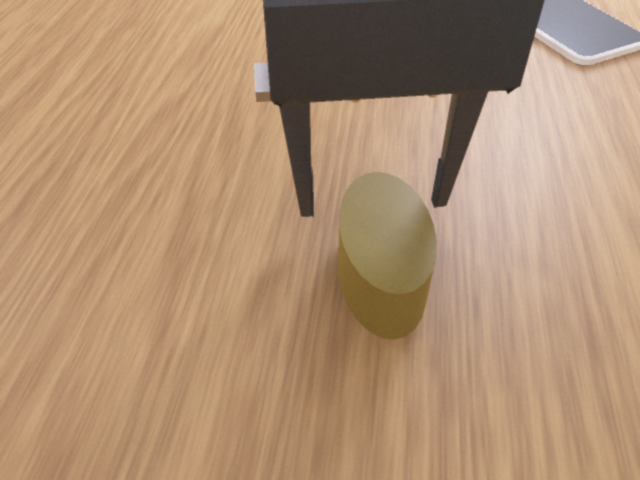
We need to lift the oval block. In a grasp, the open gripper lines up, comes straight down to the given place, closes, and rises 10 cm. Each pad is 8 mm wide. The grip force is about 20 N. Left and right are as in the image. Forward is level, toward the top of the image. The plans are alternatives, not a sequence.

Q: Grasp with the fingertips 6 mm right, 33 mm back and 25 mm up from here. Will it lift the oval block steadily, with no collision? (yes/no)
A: no

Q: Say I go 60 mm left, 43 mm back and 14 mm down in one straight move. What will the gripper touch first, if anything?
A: The oval block

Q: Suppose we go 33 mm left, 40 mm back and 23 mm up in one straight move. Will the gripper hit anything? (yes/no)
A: yes

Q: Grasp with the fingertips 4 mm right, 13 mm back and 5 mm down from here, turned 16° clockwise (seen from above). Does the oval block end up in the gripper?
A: Yes

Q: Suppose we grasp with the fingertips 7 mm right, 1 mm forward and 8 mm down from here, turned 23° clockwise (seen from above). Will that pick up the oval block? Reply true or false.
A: false

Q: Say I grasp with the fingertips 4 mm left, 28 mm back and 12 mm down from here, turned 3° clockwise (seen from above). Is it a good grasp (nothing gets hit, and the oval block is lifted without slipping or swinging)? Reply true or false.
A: true

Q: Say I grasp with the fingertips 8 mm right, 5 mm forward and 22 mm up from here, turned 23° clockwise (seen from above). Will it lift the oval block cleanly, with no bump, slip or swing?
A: No.

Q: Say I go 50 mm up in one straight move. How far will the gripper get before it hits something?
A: All the way

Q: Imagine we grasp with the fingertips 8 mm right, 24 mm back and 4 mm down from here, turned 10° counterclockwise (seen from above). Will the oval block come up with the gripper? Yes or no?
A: Yes

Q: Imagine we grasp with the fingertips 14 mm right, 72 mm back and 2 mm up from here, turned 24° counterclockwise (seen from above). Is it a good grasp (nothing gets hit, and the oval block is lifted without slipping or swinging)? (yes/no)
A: no

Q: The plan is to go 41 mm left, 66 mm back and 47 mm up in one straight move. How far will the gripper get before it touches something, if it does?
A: About 22 mm

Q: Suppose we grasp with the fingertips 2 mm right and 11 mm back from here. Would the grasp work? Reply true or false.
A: true

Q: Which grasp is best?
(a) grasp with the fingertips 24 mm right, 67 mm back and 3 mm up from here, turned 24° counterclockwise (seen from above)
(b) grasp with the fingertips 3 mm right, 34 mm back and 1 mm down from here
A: (b)

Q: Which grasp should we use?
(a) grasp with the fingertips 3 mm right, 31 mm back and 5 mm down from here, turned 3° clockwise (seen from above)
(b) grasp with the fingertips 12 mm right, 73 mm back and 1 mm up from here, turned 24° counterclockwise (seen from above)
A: (a)
